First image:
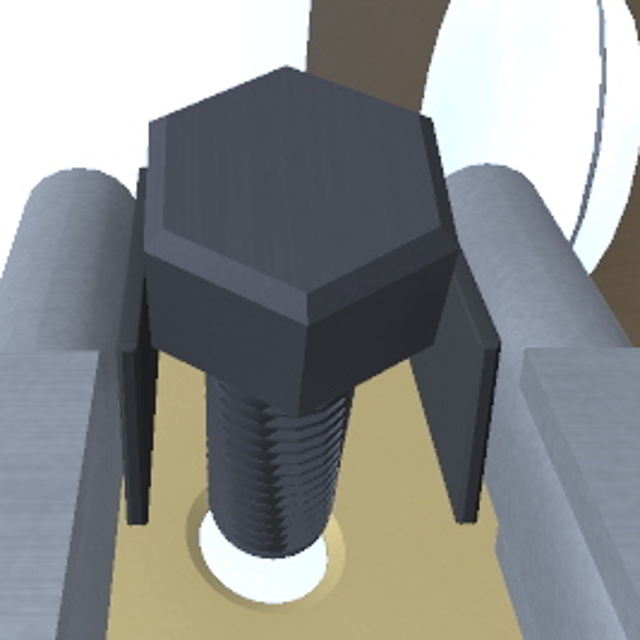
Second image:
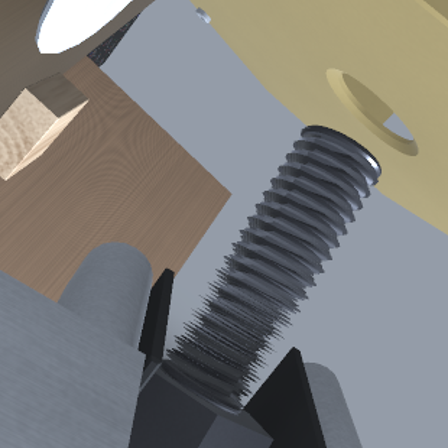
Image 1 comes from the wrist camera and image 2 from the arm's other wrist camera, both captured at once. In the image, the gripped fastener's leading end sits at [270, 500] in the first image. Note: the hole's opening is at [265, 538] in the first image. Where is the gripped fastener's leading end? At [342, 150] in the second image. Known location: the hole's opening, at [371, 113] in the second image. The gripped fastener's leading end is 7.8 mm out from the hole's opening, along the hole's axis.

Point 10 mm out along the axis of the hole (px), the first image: [280, 490]
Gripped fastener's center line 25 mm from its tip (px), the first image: [278, 399]
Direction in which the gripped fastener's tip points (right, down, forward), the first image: [0.02, 0.67, 0.74]
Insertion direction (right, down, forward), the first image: [-0.14, 0.80, 0.58]
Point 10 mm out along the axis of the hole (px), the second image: [330, 155]
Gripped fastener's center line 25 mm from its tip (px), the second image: [267, 274]
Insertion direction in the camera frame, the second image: [0.69, -0.72, -0.03]
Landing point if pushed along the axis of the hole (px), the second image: [374, 116]
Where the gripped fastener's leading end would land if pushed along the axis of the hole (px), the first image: [258, 537]

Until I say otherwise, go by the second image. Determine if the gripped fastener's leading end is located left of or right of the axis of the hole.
Right

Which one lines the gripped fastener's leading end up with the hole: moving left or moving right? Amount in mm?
0.8 mm left

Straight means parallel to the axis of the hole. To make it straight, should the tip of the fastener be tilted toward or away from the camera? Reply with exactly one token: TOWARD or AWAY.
TOWARD

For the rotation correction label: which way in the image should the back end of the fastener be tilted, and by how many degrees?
Left, 12°

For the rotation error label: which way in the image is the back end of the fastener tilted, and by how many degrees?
Right, 12°
